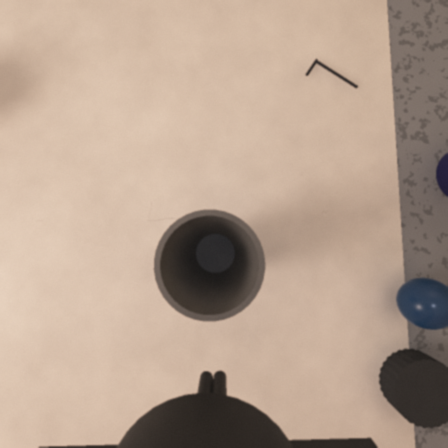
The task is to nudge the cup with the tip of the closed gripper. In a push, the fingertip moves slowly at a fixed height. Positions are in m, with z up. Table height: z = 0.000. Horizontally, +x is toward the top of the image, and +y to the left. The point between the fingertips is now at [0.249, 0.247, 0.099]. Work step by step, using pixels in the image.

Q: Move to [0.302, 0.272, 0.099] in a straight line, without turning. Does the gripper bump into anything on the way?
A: Path of the gripper's tip: [213, 379] to [170, 283]
Height above the table: 0.099 m to 0.099 m
After 0.033 m, a finger hits the cup at [196, 318].
Answer: Yes
